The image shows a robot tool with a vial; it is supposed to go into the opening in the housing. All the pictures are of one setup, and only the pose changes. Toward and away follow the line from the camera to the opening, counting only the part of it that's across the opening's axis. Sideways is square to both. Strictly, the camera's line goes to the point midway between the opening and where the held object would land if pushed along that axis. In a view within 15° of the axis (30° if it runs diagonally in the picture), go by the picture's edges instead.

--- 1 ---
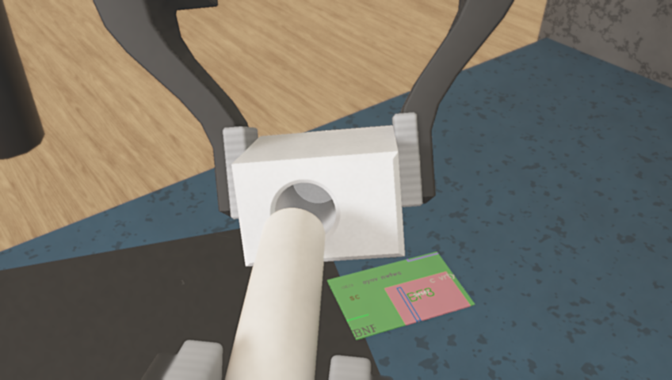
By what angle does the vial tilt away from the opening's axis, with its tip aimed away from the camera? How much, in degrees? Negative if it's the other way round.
-13
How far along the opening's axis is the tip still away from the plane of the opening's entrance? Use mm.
8.1 mm

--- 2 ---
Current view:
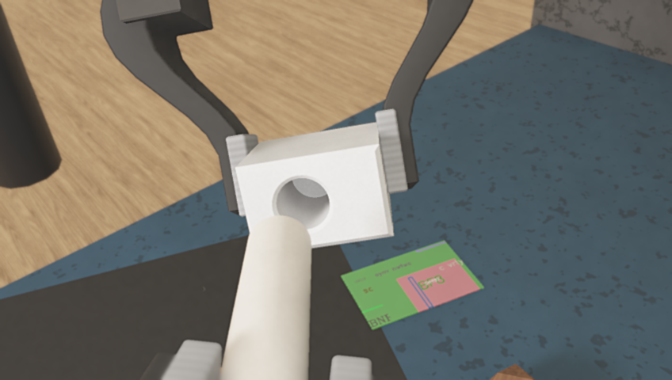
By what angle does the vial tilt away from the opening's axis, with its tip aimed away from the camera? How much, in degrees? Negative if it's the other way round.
-9
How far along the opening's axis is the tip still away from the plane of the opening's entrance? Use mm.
25.9 mm

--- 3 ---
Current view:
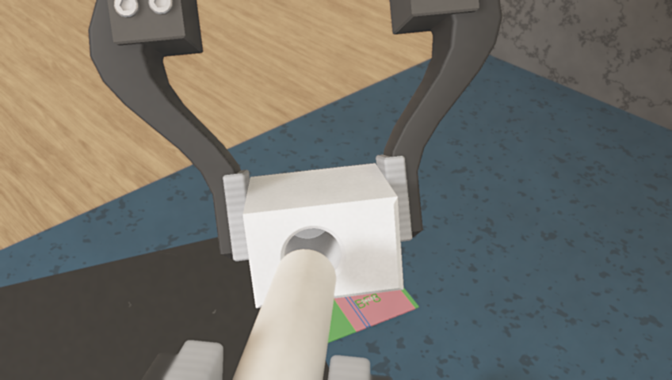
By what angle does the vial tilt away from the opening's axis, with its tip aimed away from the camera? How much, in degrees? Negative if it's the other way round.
1
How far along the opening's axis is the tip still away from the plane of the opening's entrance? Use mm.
13.3 mm

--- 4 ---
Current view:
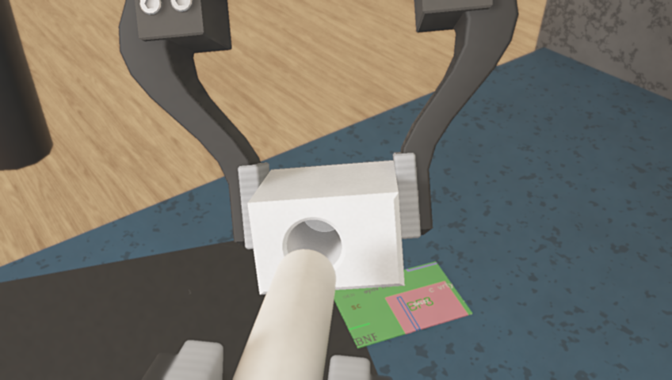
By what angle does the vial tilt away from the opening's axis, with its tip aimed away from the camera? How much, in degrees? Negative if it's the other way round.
0
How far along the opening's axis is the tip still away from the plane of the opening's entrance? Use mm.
17.5 mm

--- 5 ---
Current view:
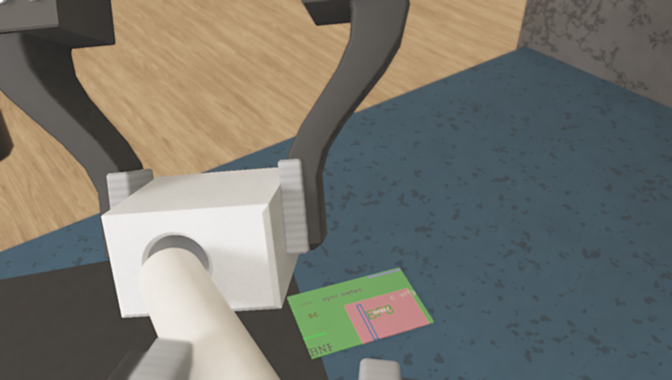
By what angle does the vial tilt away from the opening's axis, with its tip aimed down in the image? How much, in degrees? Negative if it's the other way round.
-2
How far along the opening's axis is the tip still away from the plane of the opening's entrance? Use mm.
5.4 mm

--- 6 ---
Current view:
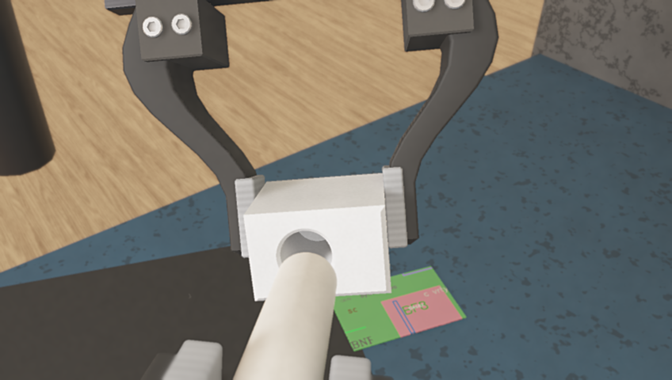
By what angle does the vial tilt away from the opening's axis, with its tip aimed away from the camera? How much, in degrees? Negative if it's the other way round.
1
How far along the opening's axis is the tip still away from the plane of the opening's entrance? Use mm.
25.3 mm
